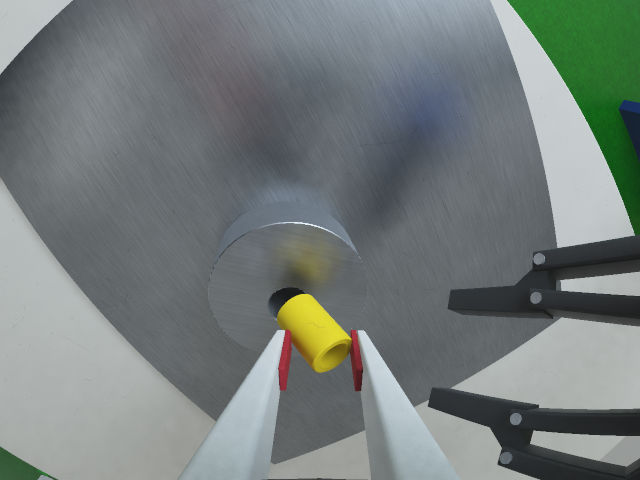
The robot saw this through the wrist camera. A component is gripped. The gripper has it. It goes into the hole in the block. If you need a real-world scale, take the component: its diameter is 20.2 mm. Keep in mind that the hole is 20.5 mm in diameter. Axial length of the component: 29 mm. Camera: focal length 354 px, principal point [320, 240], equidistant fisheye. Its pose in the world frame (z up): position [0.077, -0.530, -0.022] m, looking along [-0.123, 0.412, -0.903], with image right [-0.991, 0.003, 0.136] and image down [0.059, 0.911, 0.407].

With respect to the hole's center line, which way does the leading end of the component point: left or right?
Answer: Left
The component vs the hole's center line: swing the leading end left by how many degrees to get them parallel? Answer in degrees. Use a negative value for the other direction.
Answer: -26
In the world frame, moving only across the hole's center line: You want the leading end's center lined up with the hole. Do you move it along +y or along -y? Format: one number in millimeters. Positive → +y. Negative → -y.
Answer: 6
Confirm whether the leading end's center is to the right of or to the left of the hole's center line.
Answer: Right
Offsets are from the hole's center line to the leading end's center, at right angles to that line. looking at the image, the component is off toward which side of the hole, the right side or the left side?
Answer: the right side
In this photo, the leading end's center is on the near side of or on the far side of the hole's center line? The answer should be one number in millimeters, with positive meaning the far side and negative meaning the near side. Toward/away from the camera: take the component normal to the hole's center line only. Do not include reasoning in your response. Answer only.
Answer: -5
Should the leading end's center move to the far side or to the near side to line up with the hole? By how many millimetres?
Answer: Far side, 5 mm
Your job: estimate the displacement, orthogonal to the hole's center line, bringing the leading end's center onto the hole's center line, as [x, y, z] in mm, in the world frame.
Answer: [2.7, 5.5, 0.0]
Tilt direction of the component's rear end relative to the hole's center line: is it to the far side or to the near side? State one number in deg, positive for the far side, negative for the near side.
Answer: 14
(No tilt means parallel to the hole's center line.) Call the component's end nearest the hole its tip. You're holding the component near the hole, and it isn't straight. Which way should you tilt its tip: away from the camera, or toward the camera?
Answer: away
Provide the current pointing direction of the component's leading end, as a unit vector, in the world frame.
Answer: [0.44, -0.19, -0.88]
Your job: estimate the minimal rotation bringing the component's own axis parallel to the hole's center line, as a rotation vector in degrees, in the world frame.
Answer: [11, 26, 0]
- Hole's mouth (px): [289, 305]
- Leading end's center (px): [296, 311]
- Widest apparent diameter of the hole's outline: 42 px
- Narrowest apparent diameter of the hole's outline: 34 px
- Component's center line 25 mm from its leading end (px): [327, 349]
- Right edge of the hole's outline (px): [309, 303]
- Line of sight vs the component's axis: 54°
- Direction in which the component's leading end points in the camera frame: [-0.56, -0.50, 0.66]
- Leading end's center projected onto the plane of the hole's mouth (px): [294, 296]
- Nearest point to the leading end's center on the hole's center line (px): [291, 321]
